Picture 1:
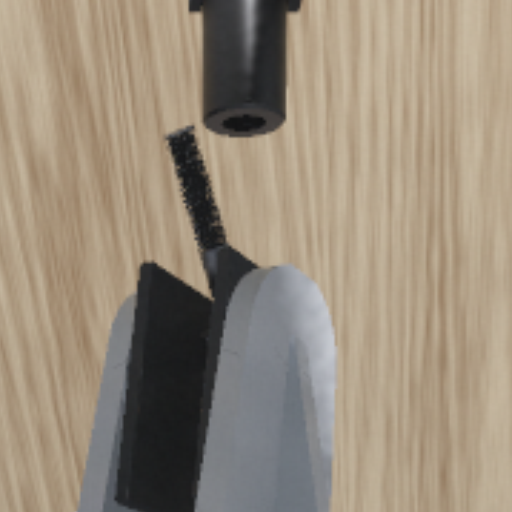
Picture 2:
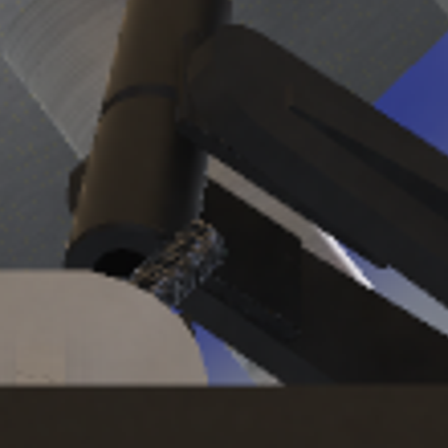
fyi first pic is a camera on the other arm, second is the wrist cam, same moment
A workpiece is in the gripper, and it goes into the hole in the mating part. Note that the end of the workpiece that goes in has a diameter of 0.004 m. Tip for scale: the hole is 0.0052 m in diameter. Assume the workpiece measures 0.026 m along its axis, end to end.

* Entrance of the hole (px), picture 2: [125, 275]
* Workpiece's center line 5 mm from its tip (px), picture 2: [165, 278]
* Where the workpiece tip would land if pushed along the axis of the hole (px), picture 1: [178, 118]

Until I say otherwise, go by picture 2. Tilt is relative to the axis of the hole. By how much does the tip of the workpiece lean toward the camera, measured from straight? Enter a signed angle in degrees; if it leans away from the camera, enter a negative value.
5°

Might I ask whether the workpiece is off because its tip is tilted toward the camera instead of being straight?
Yes

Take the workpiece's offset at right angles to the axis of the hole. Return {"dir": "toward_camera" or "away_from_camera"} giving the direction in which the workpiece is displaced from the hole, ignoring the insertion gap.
{"dir": "toward_camera"}

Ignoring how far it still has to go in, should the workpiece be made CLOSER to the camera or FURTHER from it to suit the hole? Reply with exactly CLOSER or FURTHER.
FURTHER
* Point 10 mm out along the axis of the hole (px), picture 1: [243, 210]
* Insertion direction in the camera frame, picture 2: [0.16, -0.71, 0.69]
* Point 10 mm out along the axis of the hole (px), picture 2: [107, 361]
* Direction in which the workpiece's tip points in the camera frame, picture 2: [0.63, -0.58, 0.52]
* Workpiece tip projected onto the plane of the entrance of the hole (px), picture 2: [207, 231]
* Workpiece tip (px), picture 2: [205, 242]
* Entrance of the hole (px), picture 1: [244, 123]
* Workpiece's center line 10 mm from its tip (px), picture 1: [204, 216]

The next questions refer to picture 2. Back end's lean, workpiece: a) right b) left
b

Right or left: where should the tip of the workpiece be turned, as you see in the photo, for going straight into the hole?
left
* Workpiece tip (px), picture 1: [178, 130]

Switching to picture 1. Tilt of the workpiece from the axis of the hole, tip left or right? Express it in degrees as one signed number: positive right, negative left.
-18

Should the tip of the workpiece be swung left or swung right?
It should be swung right.

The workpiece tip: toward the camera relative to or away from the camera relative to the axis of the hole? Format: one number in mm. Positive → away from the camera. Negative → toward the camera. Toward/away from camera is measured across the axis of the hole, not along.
-2

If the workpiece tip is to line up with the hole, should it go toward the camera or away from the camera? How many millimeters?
Away, 2 mm
